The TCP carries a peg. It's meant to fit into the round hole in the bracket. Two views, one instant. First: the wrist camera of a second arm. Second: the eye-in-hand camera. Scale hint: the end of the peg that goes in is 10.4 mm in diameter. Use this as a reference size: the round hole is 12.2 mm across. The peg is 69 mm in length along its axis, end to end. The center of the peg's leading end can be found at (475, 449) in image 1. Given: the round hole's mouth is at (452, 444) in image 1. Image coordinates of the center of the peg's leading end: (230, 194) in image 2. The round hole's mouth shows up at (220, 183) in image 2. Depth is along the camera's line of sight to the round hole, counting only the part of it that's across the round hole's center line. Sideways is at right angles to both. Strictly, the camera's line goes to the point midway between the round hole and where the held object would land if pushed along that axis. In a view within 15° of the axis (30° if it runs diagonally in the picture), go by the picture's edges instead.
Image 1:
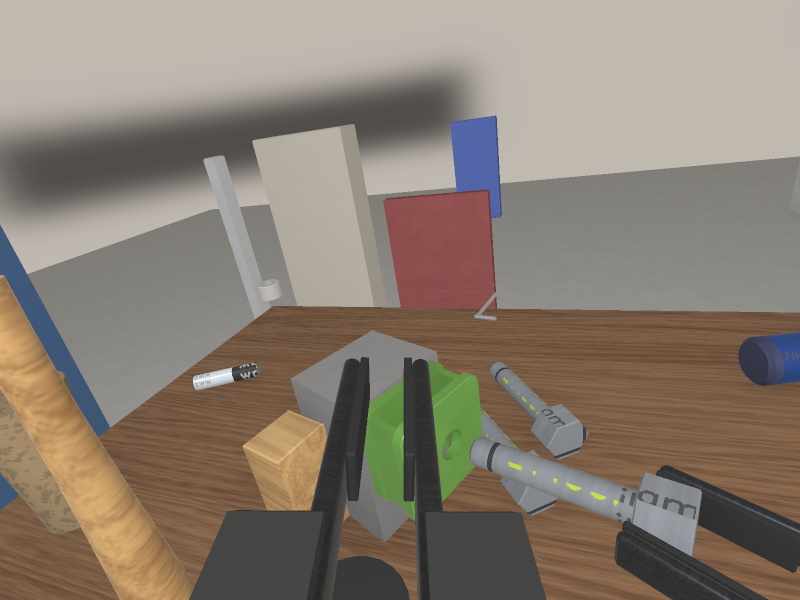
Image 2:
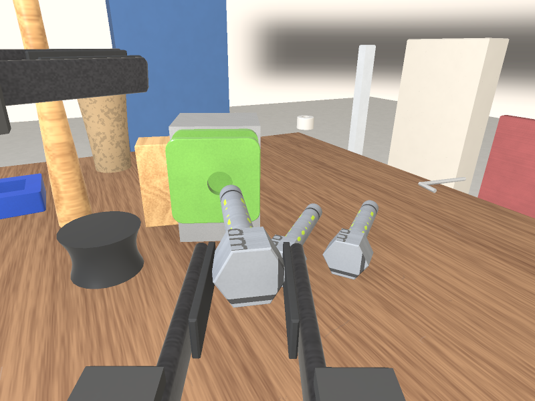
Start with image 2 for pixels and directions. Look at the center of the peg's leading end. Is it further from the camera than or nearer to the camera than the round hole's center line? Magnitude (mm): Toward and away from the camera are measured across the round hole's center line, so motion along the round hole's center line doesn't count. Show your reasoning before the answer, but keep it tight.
Image 2: tip at (230, 194), round hole at (220, 183)
Image 1: tip at (475, 449), round hole at (452, 444)
Let g be the gap along the axis, d the offset away from image 2's camera, and s the offset to the right in image 2
s ≈ 5.3 mm
In image 2 it looks 4.5 mm out along the axis: 0.36 g + 0.93 d - 0.04 s = 4.5
In image 1 it looks 8.4 mm out along the axis: 0.87 g + 0.36 d + 0.35 s = 8.4
Solving: g = 6.5 mm, d = 2.6 mm
Final answer: 2.6 mm further
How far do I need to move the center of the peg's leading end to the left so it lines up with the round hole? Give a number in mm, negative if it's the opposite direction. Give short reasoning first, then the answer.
Tip at (230, 194), round hole at (220, 183)
Gap along the axis ≈ 6.4 mm
Pushed straight in, it lands at (230, 189)
Its miss has a component of 11.2 px to the right
Scale that way ≈ 2.09 px/mm
Offset = 11.2 / 2.09 = 5.4 mm
Final answer: 5.4
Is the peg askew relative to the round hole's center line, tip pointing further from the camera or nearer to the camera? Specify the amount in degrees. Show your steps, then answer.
Tip at (230, 194)
50 mm back along its center line: (244, 247)
If it were straight, that would be at (228, 251)
The difference has a component of 5.0 px nearer to the camera
At about 2.55 px/mm, that's 5.0 / 2.55 = 2.0 mm
Its back end leans asin(2.0 / 50) = 2° that way, so its tip points further from the camera
Final answer: 2° further
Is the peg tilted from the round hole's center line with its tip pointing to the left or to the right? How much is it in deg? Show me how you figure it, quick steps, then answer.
Tip at (230, 194)
50 mm back along its center line: (244, 247)
If it were straight, that would be at (228, 251)
The difference has a component of 14.8 px to the right
At about 2.97 px/mm, that's 14.8 / 2.97 = 5.0 mm
Its back end leans asin(5.0 / 50) = 6° that way, so its tip points to the left
Final answer: 6° left
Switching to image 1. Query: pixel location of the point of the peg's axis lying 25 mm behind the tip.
(540, 473)
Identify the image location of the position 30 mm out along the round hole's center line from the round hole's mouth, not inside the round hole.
(525, 481)
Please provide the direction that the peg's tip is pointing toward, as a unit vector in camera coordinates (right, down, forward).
[-0.78, -0.12, 0.61]
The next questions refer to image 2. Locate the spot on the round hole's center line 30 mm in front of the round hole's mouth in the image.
(217, 210)
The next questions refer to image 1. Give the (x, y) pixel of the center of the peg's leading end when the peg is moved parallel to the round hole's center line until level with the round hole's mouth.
(461, 443)
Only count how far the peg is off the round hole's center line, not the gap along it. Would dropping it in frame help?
Yes
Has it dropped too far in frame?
No
